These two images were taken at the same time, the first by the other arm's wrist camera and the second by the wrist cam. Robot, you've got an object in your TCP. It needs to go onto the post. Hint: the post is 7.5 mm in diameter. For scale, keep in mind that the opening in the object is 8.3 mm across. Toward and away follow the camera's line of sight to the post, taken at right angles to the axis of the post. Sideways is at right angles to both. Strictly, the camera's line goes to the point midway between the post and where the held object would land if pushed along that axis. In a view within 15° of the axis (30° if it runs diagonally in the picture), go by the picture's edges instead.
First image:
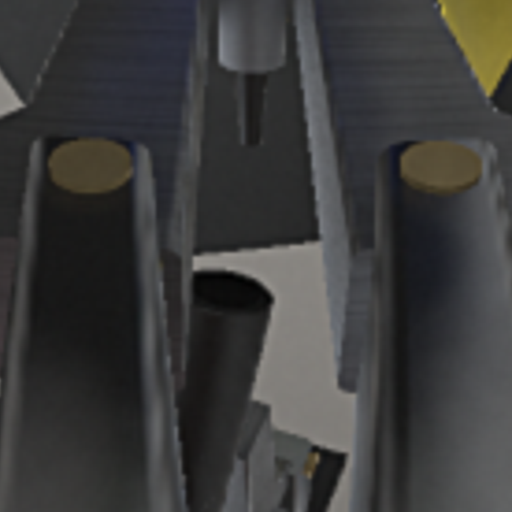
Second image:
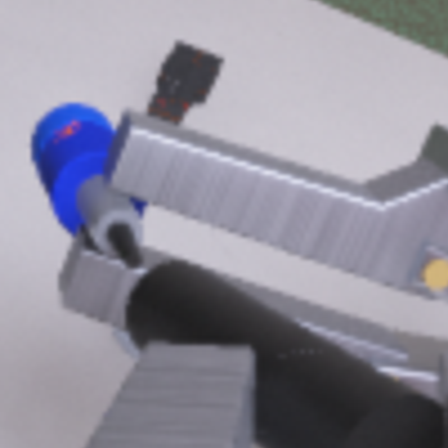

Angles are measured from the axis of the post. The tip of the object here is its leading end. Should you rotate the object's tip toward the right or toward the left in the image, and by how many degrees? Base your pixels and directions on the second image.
Toward the right, 12°
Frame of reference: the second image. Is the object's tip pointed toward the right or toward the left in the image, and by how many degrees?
Toward the left, 12°
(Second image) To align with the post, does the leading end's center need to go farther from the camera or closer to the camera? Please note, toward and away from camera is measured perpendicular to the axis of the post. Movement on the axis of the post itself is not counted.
farther
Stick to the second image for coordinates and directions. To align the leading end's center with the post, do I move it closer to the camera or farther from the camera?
farther
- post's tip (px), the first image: (250,141)
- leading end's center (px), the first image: (225,290)
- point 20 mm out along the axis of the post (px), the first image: (247,286)
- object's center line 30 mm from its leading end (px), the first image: (185,474)
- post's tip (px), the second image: (133,261)
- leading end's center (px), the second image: (173,310)
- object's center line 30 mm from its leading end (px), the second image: (314,407)
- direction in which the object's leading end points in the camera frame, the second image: [-0.54, -0.12, 0.83]
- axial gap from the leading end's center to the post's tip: 21 mm
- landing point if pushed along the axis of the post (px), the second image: (134,241)
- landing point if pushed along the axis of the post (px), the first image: (227,137)
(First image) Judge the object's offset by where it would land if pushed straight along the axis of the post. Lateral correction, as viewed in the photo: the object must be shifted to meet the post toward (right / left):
Right
